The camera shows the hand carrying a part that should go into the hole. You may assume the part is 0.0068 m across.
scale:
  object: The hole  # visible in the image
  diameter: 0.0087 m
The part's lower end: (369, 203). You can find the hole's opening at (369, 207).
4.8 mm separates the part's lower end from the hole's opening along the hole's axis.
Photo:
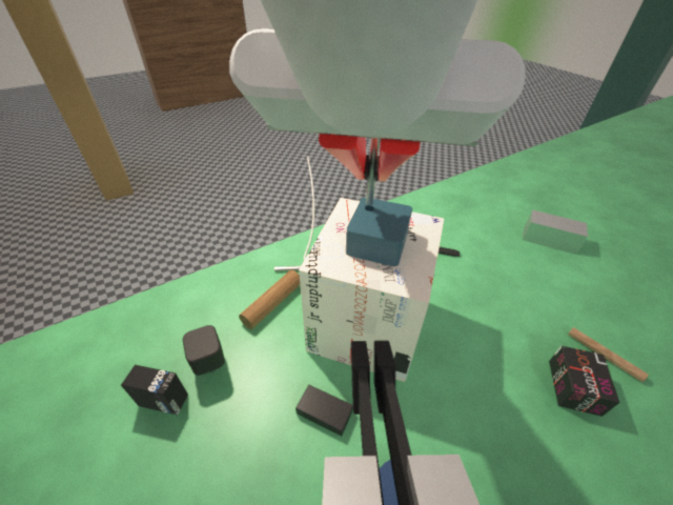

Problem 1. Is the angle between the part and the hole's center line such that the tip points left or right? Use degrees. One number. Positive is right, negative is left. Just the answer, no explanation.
0.2
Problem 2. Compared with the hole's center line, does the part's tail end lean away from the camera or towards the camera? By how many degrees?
0.0°
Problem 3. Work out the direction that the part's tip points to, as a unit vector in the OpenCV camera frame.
[-0.01, 0.74, 0.68]
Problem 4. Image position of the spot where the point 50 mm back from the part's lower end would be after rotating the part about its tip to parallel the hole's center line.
(374, 151)
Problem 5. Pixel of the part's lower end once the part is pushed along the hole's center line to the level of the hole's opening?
(368, 207)
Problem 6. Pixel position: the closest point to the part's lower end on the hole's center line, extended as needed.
(370, 203)
